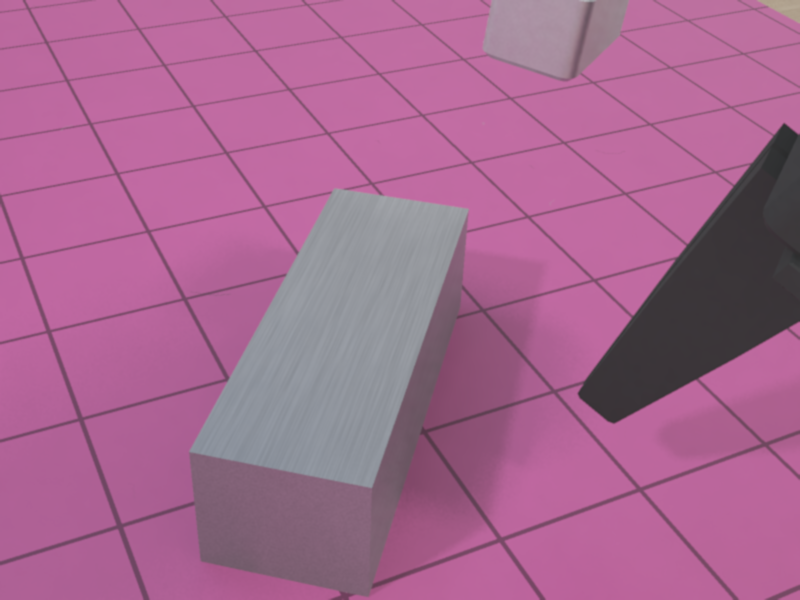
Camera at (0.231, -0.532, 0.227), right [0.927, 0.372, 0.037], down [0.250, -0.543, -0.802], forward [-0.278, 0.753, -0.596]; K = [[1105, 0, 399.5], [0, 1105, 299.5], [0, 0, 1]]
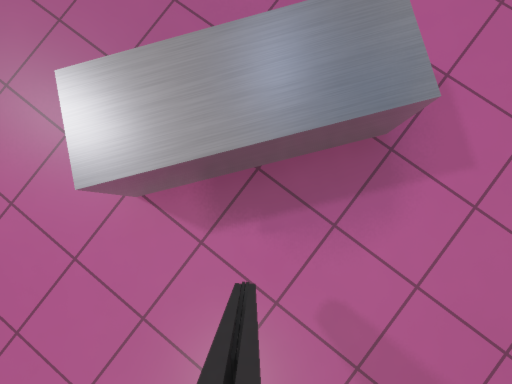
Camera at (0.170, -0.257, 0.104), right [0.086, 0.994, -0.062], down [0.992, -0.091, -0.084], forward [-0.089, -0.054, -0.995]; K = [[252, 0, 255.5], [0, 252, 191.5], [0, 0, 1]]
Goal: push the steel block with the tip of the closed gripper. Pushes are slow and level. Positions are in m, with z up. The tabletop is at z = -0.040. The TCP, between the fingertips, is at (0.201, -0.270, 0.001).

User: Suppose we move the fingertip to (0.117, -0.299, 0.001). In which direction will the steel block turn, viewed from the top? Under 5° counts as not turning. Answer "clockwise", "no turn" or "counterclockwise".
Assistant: clockwise

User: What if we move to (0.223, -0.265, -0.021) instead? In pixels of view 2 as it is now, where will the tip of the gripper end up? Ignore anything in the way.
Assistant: (265, 327)

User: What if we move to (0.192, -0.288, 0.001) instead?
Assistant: (202, 275)

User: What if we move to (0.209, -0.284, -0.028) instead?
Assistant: (227, 295)
